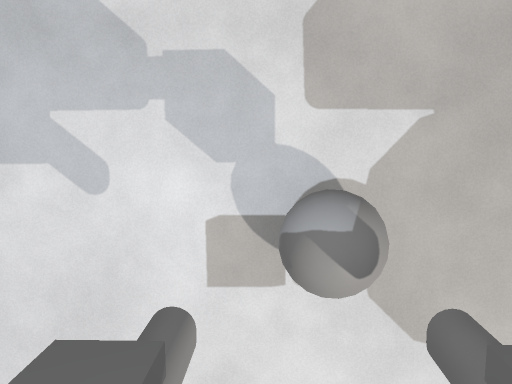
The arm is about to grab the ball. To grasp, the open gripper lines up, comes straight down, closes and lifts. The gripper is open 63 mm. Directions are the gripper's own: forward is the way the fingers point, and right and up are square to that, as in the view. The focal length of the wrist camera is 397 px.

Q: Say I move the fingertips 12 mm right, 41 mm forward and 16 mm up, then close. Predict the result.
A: It's held firmly, and lifts cleanly.

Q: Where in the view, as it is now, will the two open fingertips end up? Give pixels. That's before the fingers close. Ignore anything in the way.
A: [249, 239] and [418, 239]
